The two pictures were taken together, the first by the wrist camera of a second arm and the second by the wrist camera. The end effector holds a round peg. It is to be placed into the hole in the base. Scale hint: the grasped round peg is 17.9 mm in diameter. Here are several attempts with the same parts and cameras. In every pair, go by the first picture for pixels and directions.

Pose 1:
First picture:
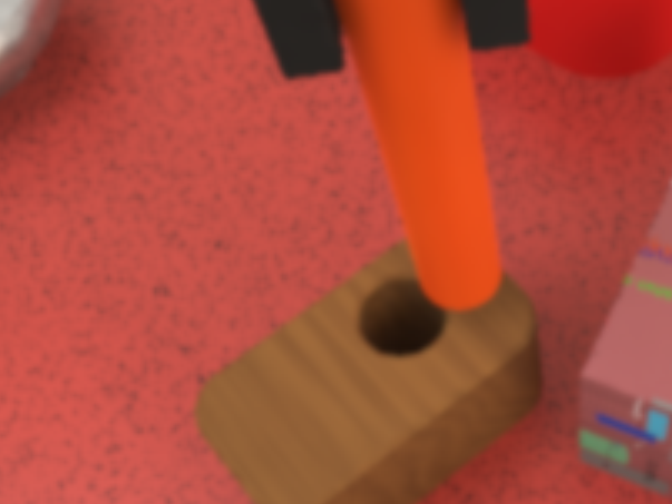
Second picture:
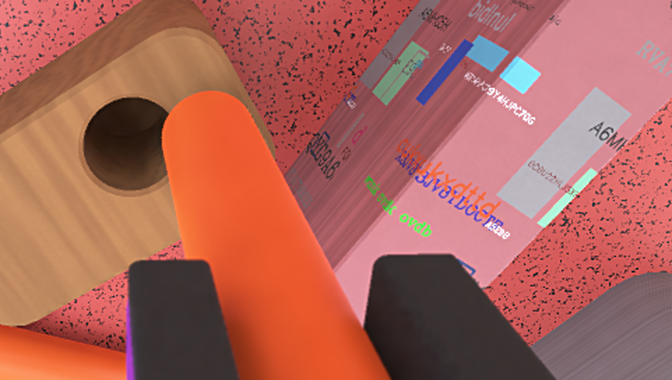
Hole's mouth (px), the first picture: x=401, y=314

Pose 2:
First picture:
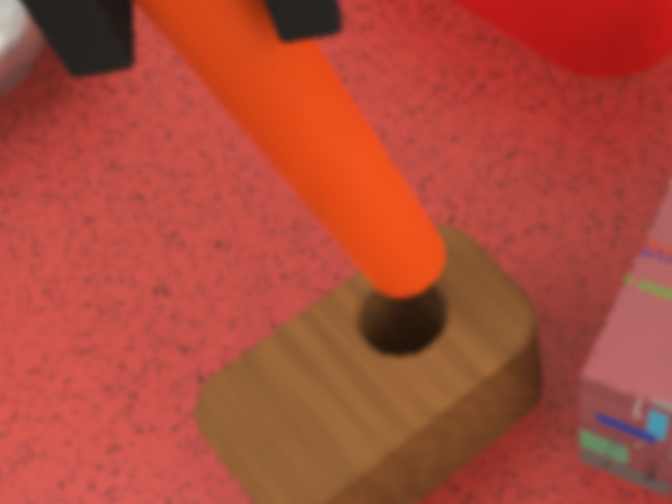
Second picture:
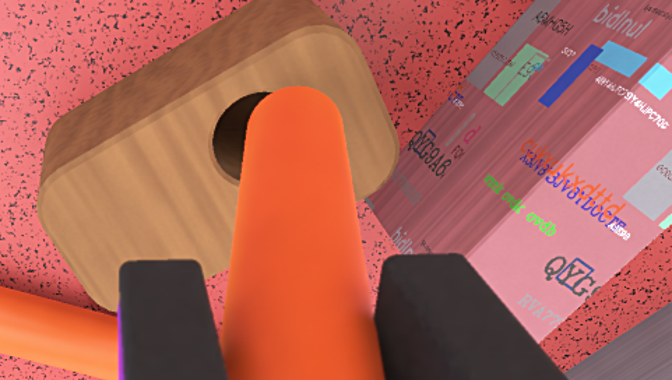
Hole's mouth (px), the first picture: x=401, y=314
